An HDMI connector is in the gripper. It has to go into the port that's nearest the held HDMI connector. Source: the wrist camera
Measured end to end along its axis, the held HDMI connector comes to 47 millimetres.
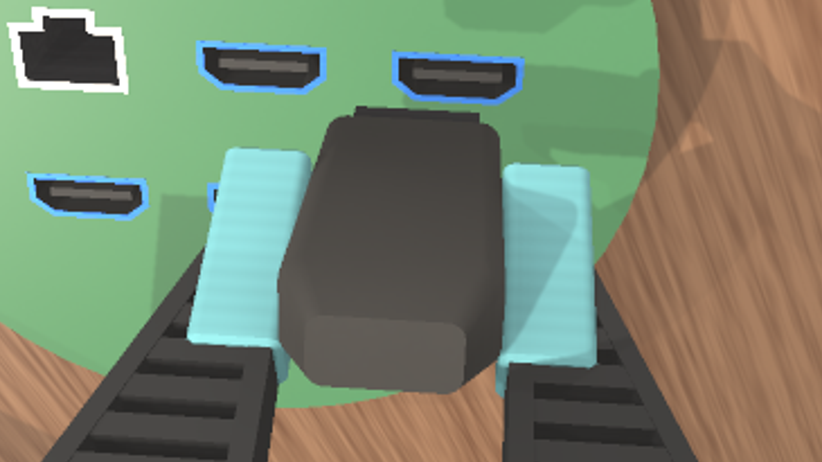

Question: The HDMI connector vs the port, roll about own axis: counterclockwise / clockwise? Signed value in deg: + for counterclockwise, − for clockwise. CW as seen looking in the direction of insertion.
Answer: 0
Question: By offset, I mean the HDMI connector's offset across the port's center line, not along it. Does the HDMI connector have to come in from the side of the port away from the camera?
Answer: No
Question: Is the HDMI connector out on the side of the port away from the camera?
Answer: No
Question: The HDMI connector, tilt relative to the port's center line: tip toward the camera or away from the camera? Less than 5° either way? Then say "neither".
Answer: away
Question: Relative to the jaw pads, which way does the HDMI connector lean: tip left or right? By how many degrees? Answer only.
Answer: 0°
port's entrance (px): (457, 78)
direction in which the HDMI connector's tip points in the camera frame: [0.05, -0.36, 0.93]
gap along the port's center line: 14.3 mm
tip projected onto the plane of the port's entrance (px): (423, 66)
